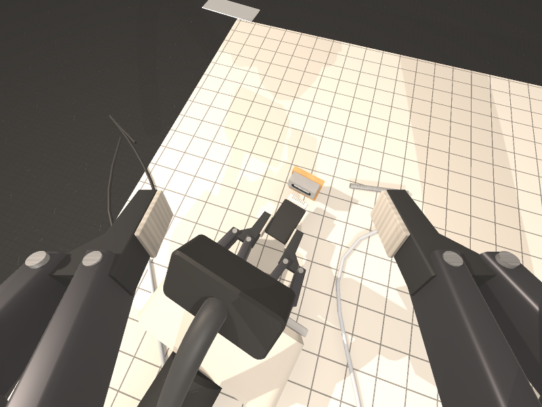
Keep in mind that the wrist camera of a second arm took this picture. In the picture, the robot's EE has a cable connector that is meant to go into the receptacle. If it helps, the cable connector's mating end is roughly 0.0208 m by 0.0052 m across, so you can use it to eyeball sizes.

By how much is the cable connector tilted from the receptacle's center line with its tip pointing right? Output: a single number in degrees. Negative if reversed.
1

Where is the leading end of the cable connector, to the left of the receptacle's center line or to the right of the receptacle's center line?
Right

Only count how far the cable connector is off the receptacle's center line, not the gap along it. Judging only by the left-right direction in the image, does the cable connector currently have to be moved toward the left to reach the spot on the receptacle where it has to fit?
Yes

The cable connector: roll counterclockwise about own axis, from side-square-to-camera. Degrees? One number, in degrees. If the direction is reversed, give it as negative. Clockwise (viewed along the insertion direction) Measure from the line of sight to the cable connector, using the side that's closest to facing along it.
5

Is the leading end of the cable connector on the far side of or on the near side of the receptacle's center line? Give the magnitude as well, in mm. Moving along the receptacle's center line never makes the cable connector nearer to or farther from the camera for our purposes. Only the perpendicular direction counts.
Hard to tell from this view: probably between 4.0 mm to the near side and 6.0 mm to the far side. A closer look or another angle would help.

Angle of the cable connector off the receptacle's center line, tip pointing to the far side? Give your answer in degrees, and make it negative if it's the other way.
-4
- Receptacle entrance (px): (300, 189)
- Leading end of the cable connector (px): (299, 199)
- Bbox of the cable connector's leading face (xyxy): [290, 193, 308, 204]
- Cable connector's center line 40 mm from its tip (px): (278, 232)
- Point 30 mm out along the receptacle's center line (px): (286, 214)
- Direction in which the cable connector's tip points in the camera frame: [0.54, -0.81, 0.24]
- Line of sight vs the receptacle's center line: 64 deg
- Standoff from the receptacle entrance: 8.7 mm
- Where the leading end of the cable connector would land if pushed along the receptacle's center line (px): (303, 192)
